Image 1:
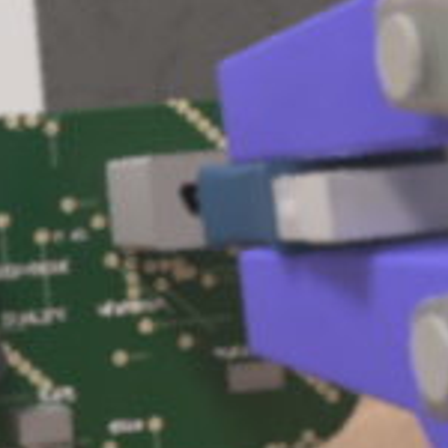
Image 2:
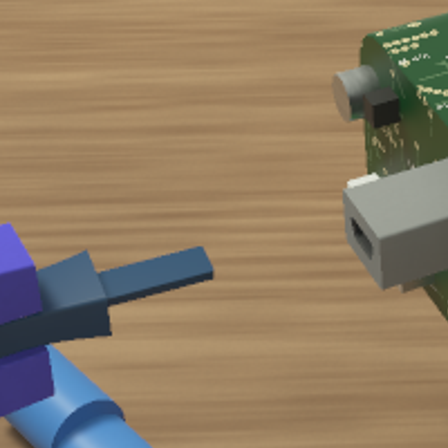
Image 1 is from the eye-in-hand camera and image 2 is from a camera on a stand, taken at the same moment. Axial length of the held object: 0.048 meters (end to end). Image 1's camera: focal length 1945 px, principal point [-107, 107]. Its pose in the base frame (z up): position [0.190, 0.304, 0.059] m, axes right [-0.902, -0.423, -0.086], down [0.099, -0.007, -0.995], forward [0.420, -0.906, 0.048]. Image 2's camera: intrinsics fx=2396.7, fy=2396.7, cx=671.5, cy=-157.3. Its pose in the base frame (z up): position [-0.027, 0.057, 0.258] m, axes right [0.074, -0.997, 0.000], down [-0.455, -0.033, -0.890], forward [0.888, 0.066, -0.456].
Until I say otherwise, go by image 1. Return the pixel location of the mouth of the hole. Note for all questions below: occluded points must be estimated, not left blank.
[219, 197]

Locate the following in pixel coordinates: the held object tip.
[233, 201]

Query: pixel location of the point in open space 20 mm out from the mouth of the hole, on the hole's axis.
[288, 194]

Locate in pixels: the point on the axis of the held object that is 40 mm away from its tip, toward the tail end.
[378, 199]

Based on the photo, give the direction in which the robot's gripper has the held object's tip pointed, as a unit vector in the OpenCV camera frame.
[-0.06, 0.05, 1.00]

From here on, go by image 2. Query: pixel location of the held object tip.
[209, 263]

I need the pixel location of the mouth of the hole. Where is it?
[362, 239]

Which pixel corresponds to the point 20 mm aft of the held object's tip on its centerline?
[63, 301]

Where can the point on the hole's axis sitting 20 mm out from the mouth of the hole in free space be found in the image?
[225, 282]

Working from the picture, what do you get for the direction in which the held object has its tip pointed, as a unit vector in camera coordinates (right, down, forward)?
[0.91, -0.19, 0.37]

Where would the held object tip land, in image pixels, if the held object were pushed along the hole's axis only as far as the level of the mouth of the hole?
[348, 220]

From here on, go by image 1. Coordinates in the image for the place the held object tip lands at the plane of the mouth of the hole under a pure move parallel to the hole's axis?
[167, 203]

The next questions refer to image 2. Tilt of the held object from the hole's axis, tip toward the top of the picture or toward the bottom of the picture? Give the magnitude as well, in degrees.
Down, 2°

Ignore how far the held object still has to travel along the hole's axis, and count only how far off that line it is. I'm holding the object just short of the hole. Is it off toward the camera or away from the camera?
It's off away from the camera.

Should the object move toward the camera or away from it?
toward

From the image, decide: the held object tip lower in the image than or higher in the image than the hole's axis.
Higher

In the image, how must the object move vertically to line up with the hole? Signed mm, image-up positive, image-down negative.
-3.1 mm

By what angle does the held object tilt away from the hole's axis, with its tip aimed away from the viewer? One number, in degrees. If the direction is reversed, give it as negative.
-3

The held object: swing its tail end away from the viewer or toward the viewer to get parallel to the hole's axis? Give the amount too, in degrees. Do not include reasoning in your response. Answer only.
Toward, 3°

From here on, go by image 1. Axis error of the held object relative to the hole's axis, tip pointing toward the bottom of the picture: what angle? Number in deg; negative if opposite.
0
